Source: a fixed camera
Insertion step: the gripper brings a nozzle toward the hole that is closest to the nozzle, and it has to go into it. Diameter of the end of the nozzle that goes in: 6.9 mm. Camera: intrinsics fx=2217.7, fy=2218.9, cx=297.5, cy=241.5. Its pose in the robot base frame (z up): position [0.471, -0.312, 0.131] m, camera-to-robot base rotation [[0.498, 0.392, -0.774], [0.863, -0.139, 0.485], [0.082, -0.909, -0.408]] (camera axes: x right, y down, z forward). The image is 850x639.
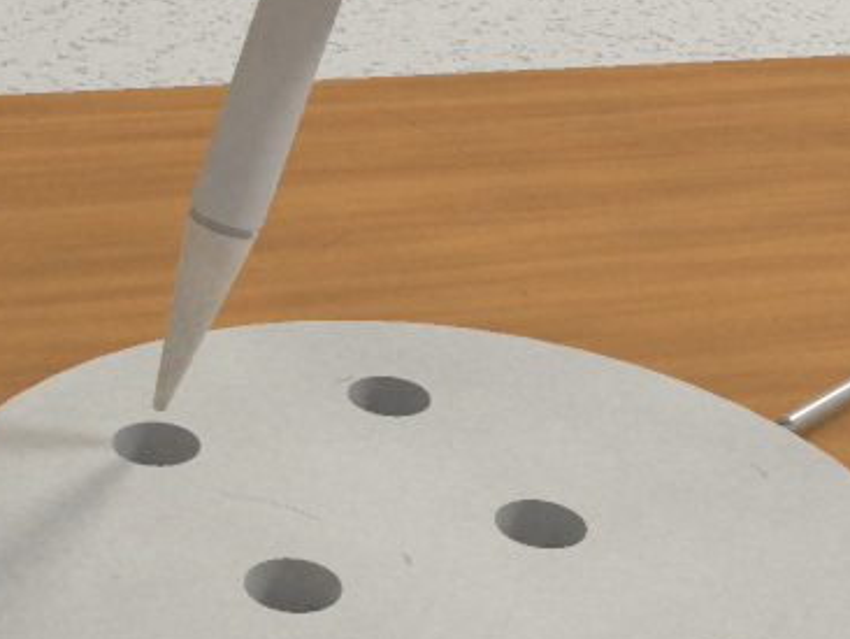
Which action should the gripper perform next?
Swing the nozzle's upper end 14° left and 5° toward the camera, pivoting on its tip. Then slide it straight in.
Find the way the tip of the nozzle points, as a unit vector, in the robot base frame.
[-0.04, -0.26, -0.97]
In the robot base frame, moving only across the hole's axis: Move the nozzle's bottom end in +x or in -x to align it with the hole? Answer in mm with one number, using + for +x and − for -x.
0.1
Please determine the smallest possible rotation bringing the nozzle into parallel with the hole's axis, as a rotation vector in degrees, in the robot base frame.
[15, -2, 0]
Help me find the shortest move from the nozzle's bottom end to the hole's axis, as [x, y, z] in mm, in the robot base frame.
[0.1, -0.1, 0.0]
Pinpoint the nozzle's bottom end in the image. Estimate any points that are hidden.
(158, 408)
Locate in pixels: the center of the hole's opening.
(156, 443)
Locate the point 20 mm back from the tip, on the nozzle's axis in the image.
(223, 221)
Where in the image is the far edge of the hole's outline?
(157, 422)
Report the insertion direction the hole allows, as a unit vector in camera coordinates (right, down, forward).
[-0.08, 0.91, 0.41]
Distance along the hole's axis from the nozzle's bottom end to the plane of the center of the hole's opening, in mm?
3.8 mm
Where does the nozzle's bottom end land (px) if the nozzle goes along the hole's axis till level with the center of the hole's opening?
(156, 443)
